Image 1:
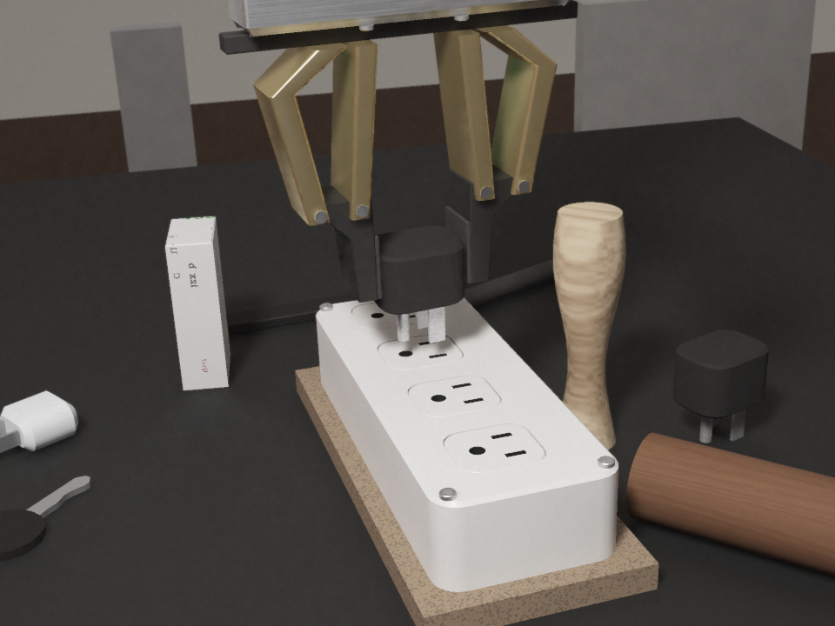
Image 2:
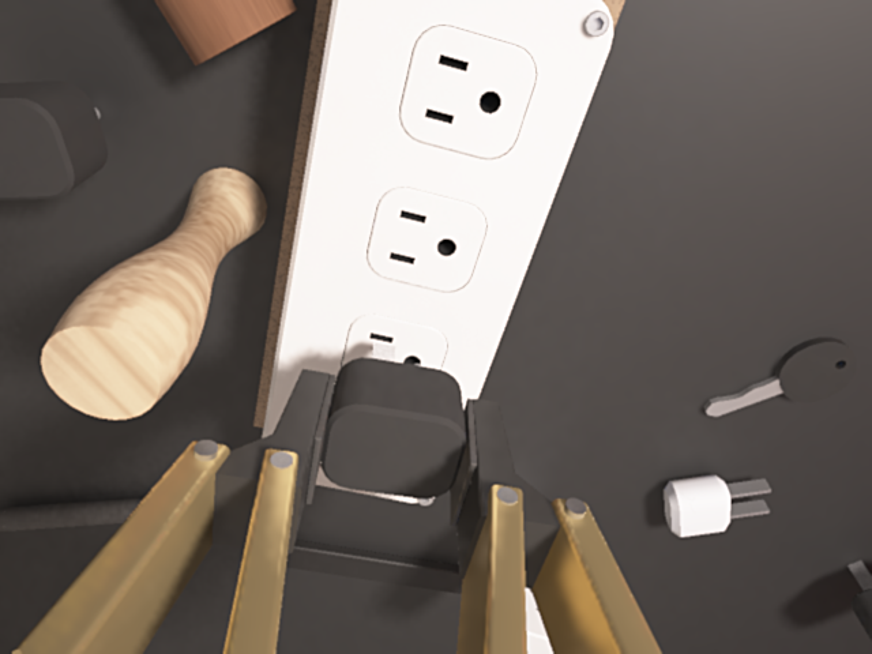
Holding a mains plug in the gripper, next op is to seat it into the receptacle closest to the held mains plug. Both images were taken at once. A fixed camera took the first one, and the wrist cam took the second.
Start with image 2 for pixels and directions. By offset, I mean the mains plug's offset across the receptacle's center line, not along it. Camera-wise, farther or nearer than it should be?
Nearer
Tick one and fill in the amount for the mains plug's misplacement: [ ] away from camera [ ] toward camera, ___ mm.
Toward camera, 2.4 mm
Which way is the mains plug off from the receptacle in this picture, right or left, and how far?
Right, 1.6 mm
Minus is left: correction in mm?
-1.6 mm
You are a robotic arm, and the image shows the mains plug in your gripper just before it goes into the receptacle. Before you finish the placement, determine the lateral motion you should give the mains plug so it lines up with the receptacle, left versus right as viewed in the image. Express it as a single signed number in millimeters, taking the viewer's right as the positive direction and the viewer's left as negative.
-1.6 mm
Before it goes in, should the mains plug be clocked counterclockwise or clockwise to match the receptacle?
clockwise
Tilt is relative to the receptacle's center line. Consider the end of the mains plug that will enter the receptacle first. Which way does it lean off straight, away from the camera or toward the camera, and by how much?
Away from the camera, 3°
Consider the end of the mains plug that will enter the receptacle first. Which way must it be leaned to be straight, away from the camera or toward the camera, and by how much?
Toward the camera, 3°
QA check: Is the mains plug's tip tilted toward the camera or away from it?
The tip is tilted 3° away from the camera.
